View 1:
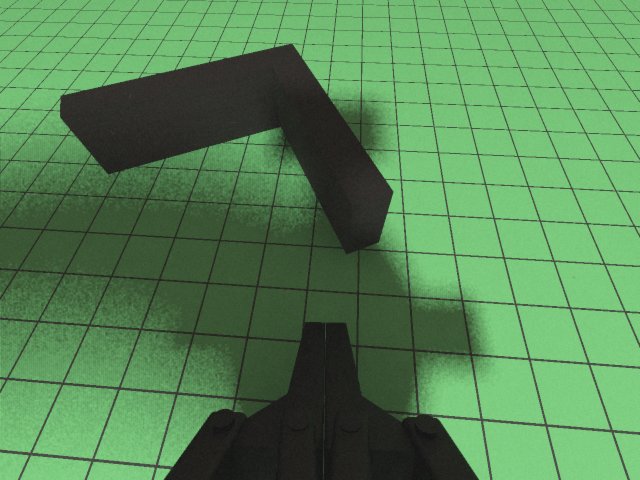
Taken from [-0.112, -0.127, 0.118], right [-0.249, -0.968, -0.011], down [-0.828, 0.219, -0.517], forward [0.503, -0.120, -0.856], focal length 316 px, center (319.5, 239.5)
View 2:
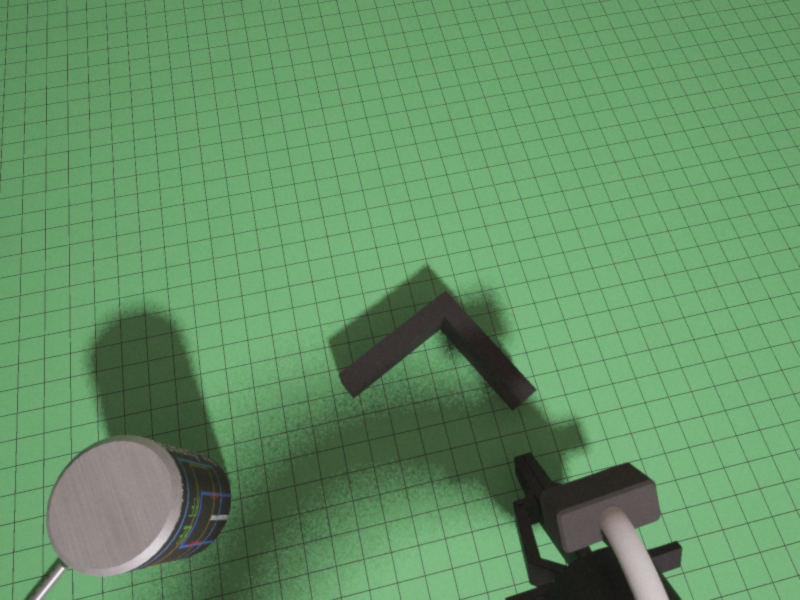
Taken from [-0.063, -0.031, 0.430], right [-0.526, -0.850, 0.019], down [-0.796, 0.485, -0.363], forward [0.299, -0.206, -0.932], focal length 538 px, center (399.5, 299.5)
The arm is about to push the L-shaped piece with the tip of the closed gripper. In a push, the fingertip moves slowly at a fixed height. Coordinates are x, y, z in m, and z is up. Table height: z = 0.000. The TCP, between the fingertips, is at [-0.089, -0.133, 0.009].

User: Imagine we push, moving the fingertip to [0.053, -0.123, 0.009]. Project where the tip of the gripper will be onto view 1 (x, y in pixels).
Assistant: [241, 98]

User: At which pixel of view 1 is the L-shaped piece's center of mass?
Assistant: [252, 127]

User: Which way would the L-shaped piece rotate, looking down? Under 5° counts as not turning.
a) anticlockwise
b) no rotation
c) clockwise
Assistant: b
